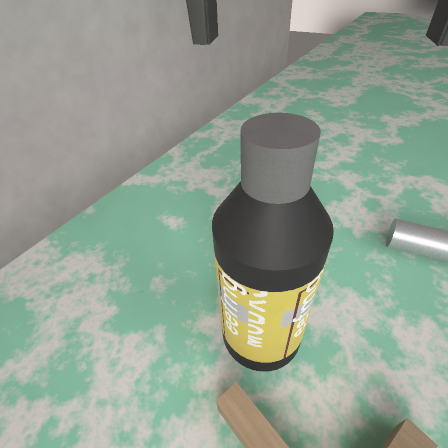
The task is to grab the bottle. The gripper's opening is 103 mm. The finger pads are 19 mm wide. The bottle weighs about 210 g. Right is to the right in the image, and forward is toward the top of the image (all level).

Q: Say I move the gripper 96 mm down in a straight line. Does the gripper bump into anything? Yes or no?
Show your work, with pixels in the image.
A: Path of the gripper's tip: (315, 40) to (292, 194)
Height above the table: 164 mm to 68 mm
Nothing is in the way.
Answer: No
